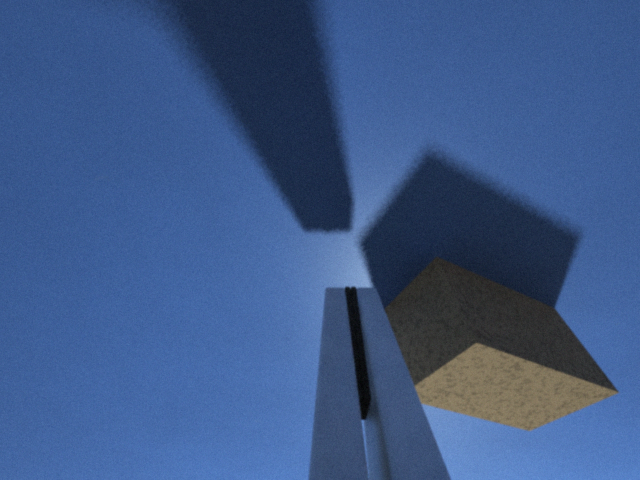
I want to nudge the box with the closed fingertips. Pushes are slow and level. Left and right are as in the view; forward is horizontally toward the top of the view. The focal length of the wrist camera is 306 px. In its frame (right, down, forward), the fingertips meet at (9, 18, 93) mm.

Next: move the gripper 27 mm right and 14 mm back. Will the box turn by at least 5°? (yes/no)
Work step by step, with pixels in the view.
The push goes from (349, 297) to (428, 325).
In the view, it goes mostly right.
The center of mass is at (485, 347).
The push's line passes through the center of mass.
Pushing right, through the center of mass, slides it with almost no turn.
Answer: no
